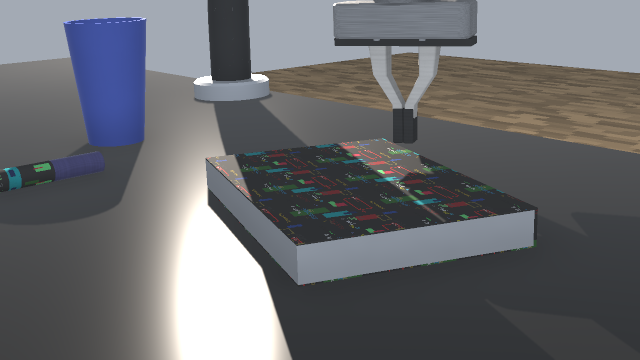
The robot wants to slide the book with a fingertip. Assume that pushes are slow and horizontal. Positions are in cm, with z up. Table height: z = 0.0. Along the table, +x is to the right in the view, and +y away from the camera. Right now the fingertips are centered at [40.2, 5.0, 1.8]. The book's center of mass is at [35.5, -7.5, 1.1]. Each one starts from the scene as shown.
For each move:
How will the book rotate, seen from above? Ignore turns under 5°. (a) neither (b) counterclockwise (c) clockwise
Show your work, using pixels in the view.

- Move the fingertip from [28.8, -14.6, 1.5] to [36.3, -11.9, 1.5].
Center of mass: [349, 196]
Path: [229, 229] to [364, 210]
Looking along the push, its line passes 4.4 cm right of the center of mass.
Pushing on the right turns it counterclockwise.
Answer: b

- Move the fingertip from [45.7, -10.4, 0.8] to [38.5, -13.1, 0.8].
Center of mass: [349, 196]
Path: [524, 210] to [406, 228]
Looking along the push, its line passes 6.3 cm left of the center of mass.
Pushing on the left turns it clockwise.
Answer: c

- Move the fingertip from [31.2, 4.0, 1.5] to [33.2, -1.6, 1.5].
Center of mass: [349, 196]
Path: [286, 151] to [312, 168]
Looking along the push, its line passes 0.2 cm right of the center of mass.
That leaves almost no lever to turn it.
Answer: a

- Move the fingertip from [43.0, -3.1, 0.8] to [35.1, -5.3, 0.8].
Center of mass: [349, 196]
Path: [457, 179] to [341, 191]
Looking along the push, its line passes 2.2 cm right of the center of mass.
Pushing on the right turns it counterclockwise.
Answer: b

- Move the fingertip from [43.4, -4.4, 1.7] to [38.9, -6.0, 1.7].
Center of mass: [349, 196]
Path: [467, 171] to [401, 179]
Looking along the push, its line passes 0.2 cm right of the center of mass.
That leaves almost no lever to turn it.
Answer: a

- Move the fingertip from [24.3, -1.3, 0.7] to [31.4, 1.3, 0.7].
Center of mass: [349, 196]
Path: [185, 183] to [288, 170]
Looking along the push, its line passes 9.7 cm left of the center of mass.
Pushing on the left turns it clockwise.
Answer: c
